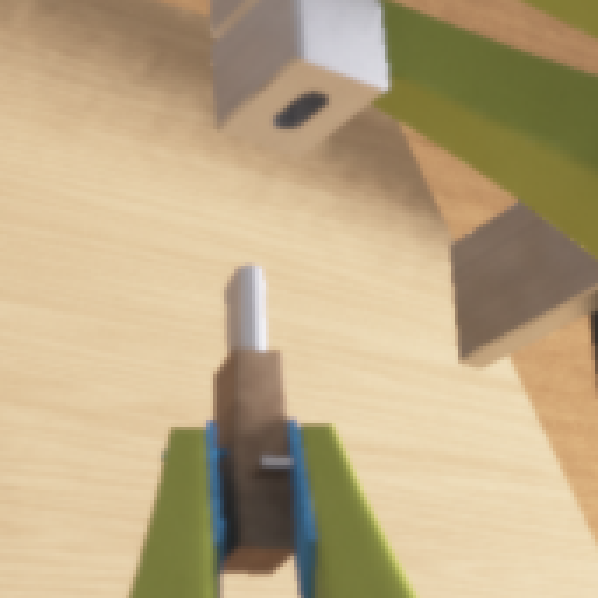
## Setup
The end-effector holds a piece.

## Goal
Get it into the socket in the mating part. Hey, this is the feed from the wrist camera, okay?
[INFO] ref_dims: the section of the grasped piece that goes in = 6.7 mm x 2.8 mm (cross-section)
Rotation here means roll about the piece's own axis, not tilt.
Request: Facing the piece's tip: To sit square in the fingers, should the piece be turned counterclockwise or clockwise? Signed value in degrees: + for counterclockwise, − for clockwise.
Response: -14
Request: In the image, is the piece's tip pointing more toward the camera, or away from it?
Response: away
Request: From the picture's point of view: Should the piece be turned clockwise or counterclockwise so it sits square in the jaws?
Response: counterclockwise
